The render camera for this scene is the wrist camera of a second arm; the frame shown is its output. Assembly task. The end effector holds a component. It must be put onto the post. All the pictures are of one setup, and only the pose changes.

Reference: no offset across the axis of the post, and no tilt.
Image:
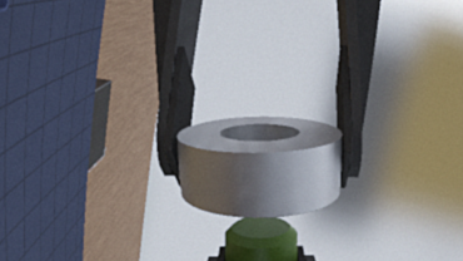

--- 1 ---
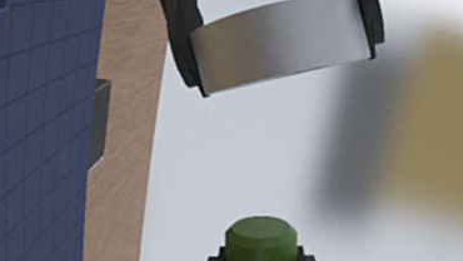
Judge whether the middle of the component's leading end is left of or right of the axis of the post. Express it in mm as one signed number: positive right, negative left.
+7.1
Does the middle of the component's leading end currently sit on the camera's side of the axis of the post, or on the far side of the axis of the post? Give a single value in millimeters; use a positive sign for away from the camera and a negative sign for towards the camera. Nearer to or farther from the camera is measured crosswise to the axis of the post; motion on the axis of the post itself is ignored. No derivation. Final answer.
0.0
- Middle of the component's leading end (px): (288, 75)
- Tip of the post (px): (260, 226)

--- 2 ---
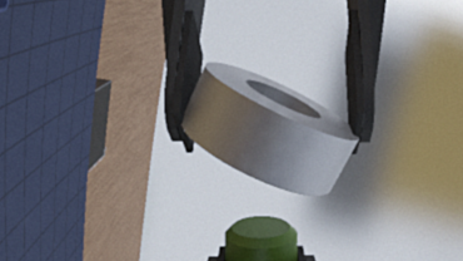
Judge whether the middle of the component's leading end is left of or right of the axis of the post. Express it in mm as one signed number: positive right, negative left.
-0.7
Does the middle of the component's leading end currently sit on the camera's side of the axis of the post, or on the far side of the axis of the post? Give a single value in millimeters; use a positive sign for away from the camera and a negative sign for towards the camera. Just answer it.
-1.6
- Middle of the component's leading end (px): (257, 152)
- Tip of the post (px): (260, 226)

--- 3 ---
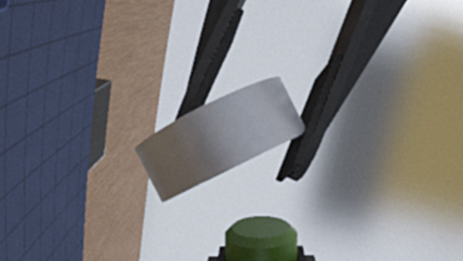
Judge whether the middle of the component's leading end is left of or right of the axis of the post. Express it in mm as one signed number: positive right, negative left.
-6.6
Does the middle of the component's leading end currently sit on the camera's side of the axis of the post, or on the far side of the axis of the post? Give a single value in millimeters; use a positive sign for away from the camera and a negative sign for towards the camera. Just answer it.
+0.1
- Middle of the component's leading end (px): (234, 166)
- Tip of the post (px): (260, 226)

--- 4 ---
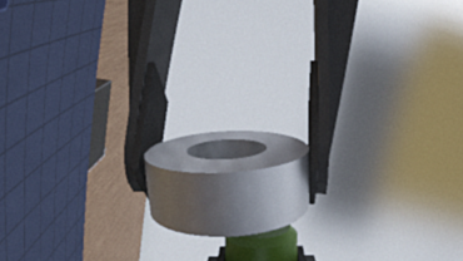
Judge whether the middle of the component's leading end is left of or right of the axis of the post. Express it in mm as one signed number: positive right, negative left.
-8.2
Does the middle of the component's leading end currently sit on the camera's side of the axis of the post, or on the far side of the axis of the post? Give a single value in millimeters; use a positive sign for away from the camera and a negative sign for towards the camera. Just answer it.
-1.2
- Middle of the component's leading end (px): (229, 205)
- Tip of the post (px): (260, 226)

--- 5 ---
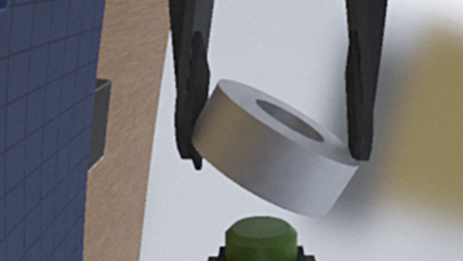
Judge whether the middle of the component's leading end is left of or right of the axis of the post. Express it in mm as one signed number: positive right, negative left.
+0.2
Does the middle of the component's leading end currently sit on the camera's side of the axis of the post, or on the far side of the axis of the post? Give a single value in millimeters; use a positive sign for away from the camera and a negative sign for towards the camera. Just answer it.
+1.8
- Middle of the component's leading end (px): (260, 169)
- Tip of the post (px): (260, 226)

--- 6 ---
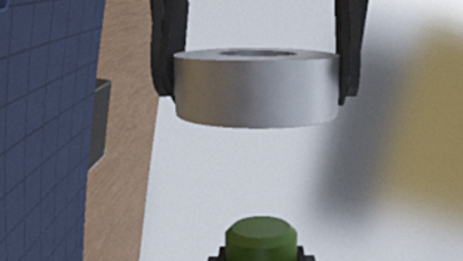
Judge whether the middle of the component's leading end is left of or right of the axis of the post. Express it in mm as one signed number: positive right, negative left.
-0.7
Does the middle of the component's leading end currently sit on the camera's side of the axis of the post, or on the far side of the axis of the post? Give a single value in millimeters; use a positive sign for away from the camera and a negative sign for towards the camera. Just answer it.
+4.2
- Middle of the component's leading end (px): (256, 112)
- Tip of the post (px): (260, 226)

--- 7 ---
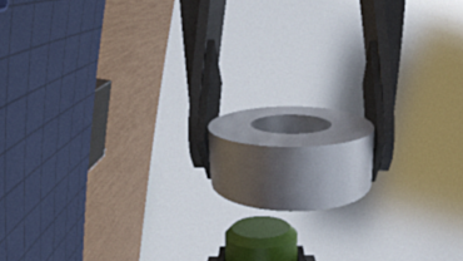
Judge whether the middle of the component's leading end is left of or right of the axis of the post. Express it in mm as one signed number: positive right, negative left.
+8.0
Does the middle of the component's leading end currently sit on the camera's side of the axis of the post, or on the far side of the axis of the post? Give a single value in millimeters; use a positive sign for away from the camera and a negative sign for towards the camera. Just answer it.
+0.4
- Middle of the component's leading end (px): (291, 180)
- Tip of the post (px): (260, 226)
